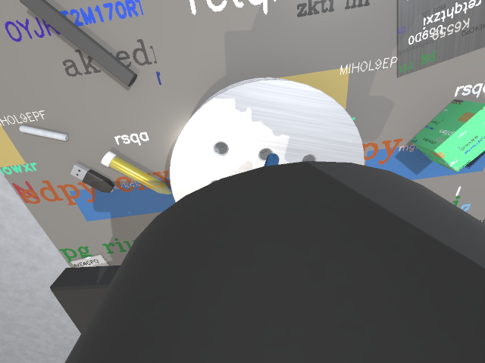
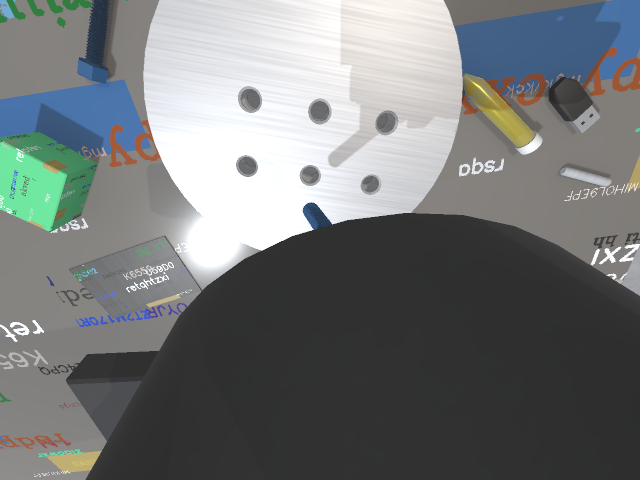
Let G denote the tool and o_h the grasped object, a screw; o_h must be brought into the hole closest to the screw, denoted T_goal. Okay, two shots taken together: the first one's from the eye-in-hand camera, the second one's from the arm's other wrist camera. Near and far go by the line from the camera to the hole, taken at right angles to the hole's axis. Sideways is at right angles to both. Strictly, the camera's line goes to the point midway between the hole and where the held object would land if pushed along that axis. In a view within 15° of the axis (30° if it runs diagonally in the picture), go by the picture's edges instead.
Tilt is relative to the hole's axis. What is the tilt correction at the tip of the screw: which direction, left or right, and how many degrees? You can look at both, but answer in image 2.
Right, 15°

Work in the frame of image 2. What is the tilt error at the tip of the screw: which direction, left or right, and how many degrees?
Left, 15°

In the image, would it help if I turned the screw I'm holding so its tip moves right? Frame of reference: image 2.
Yes

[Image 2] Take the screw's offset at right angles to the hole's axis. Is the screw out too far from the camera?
Yes

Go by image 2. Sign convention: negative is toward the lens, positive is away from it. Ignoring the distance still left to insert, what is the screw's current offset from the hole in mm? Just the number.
8.6
